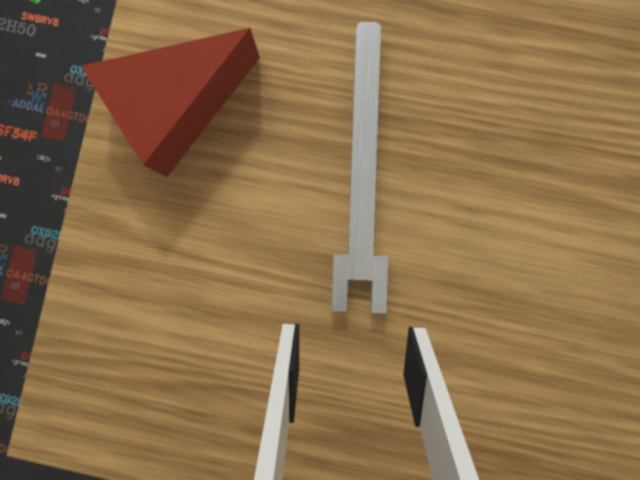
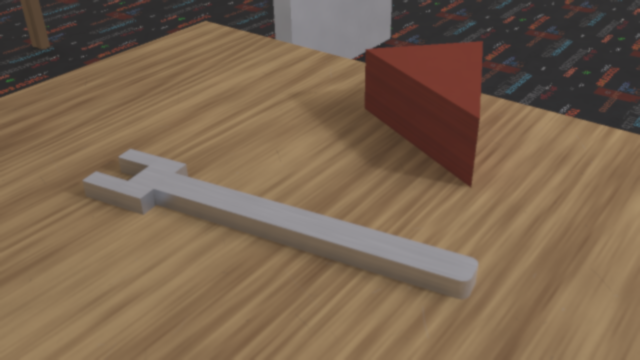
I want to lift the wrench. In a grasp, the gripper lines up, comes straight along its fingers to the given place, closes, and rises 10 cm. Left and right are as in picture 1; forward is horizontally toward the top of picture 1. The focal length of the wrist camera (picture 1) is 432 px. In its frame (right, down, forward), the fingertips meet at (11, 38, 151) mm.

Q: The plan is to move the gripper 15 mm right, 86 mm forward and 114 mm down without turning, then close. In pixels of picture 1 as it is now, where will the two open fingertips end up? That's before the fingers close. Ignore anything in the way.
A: (335, 171) and (395, 172)

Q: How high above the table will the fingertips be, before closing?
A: 10 mm

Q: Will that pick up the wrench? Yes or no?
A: Yes
